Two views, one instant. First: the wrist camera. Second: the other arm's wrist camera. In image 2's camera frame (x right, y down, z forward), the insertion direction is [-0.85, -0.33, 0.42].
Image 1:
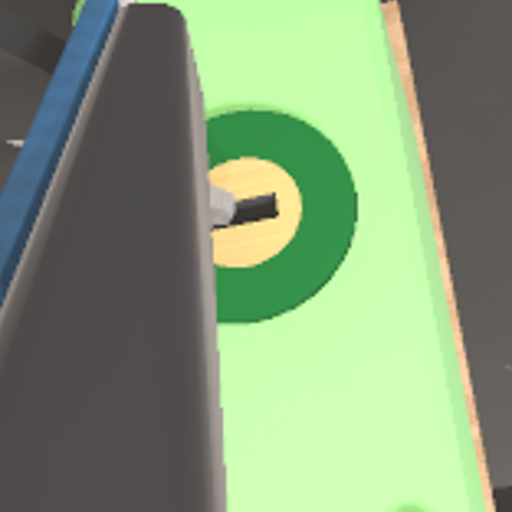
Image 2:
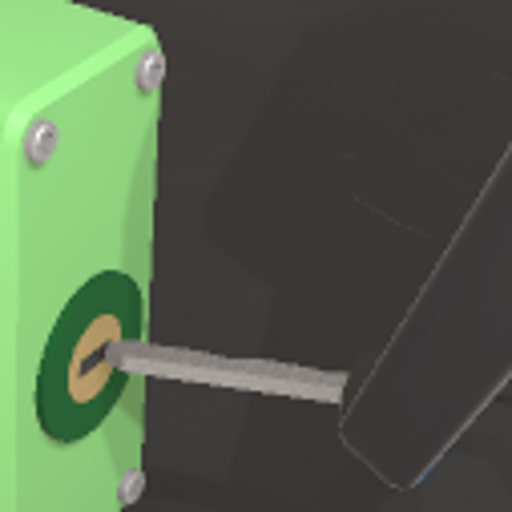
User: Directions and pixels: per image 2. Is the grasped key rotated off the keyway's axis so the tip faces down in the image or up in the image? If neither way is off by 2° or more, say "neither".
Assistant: Down
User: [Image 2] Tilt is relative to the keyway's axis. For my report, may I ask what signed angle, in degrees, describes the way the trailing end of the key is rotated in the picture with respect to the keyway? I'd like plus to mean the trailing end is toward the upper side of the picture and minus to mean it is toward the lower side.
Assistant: +13°
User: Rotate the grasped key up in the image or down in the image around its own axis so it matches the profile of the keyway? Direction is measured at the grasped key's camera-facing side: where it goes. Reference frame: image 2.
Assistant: Down
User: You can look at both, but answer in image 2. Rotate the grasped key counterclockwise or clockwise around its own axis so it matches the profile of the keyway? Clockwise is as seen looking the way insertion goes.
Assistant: Counterclockwise
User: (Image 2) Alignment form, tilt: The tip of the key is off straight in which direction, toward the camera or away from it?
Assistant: The tip is off straight by 14° toward the camera.
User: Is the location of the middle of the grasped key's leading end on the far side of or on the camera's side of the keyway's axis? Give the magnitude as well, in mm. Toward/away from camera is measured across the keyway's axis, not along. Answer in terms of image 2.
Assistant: Far side, 1.7 mm
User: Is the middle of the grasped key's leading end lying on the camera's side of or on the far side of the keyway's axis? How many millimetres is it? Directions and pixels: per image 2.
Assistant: Far side, 1.7 mm
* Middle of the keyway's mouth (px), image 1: (242, 212)
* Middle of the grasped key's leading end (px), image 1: (221, 215)
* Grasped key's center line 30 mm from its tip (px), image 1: (45, 136)
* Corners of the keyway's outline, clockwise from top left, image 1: (206, 206), (275, 192), (279, 217), (209, 231)
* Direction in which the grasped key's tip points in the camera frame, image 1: [0.32, 0.34, 0.89]
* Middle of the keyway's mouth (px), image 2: (94, 358)
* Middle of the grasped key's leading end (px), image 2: (107, 351)
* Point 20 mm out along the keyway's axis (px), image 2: (217, 406)
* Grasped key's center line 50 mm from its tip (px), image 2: (463, 404)
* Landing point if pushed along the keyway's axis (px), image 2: (103, 350)
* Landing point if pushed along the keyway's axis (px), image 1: (222, 217)
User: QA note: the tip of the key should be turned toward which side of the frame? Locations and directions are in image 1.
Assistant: Left
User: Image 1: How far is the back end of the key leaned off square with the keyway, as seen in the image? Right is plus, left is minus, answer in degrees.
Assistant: -18°
